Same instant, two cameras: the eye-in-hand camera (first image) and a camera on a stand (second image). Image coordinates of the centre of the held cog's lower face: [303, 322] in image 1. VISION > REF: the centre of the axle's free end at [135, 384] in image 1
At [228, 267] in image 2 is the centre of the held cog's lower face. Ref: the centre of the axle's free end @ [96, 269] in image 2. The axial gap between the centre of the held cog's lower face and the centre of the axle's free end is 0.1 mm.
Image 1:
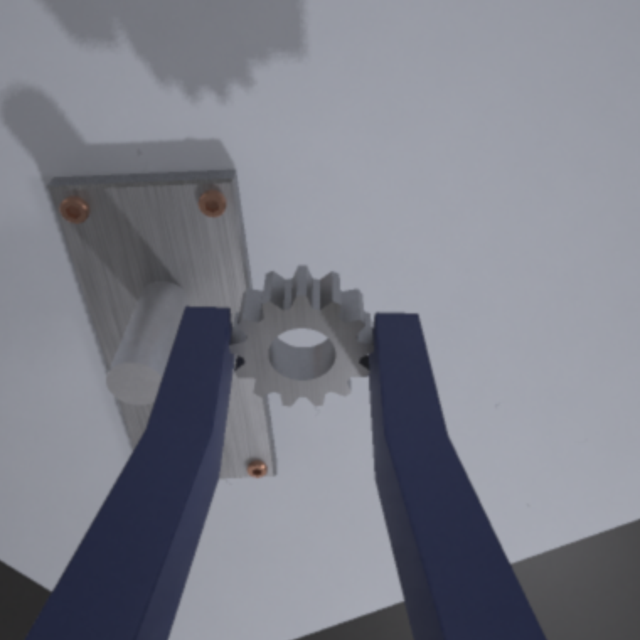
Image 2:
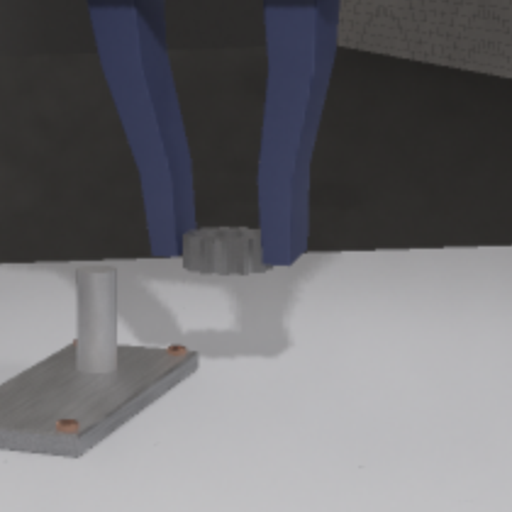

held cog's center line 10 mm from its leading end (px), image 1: [302, 354]
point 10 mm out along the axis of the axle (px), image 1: [123, 418]
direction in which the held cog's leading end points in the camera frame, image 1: [-0.04, -0.57, 0.82]
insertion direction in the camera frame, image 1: [-0.04, -0.57, 0.82]
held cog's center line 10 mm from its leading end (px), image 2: [229, 234]
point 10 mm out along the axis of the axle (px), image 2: [96, 237]
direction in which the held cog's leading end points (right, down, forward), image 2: [0.03, 0.98, 0.22]
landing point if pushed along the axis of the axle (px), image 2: [228, 267]
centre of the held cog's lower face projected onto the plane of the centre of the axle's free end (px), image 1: [303, 322]
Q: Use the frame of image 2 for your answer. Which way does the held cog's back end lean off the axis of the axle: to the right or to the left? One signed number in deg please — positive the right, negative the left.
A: 0
